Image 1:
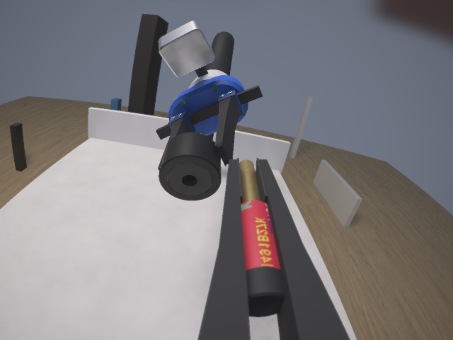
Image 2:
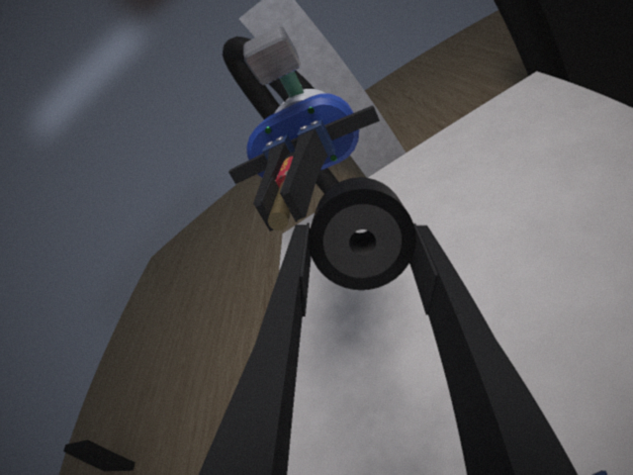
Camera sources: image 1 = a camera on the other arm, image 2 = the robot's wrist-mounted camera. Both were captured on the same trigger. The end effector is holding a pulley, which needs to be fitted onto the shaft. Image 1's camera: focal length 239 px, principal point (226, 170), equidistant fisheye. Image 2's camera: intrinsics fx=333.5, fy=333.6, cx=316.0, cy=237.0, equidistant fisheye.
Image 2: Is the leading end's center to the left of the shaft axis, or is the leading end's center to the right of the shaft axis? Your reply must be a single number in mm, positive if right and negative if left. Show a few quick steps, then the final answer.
Leading end at (359, 222), shaft at (278, 221)
Gap along the axis ≈ 3.9 mm
Pushed straight on, it lands at (359, 217)
Its miss has a component of 80.8 px right
Scale that way ≈ 2.54 px/mm
Offset = 80.8 / 2.54 = 31.8 mm
=> 31.8
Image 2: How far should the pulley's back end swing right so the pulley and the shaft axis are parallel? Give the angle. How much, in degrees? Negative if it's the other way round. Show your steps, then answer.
Leading end at (359, 222)
20 mm back along its center line: (362, 240)
If it were straight, that would be at (364, 250)
The difference has a component of 3.2 px left
At about 3.01 px/mm, that's 3.2 / 3.01 = 1.1 mm
Its back end leans asin(1.1 / 20) = 3° that way, so its leading end points right
=> 3
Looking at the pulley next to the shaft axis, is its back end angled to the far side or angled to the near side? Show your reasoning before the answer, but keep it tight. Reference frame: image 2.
If it were straight, the pulley would be seen about 28° from end-on
It's seen about 18° from end-on
Its back end leans 28 - 18 = 10° to the near side, so its leading end points to the far side
=> near side
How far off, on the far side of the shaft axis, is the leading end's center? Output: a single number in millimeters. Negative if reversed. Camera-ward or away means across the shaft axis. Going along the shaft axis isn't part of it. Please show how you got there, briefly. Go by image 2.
Image 2: leading end at (359, 222), shaft at (278, 221)
Image 1: leading end at (189, 180), shaft at (246, 166)
Let g be the gap along the axis, d the offset away from image 2's camera, and s the offset to the right in image 2
s ≈ 31.8 mm
In image 2 it looks -8.9 mm out along the axis: 0.49 g + 0.85 d - 0.21 s = -8.9
In image 1 it looks -3.3 mm out along the axis: 0.51 g - 0.81 d - 0.29 s = -3.3
Solving: g = 3.9 mm, d = -4.9 mm
=> -4.9
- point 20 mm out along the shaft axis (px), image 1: (243, 149)
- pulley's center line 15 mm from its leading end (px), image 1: (191, 163)
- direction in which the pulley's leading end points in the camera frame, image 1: [0.04, 0.66, -0.75]
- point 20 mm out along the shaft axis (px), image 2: (270, 248)
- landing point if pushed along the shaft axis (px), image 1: (188, 184)
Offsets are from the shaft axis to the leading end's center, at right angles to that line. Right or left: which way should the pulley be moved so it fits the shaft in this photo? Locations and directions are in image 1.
right
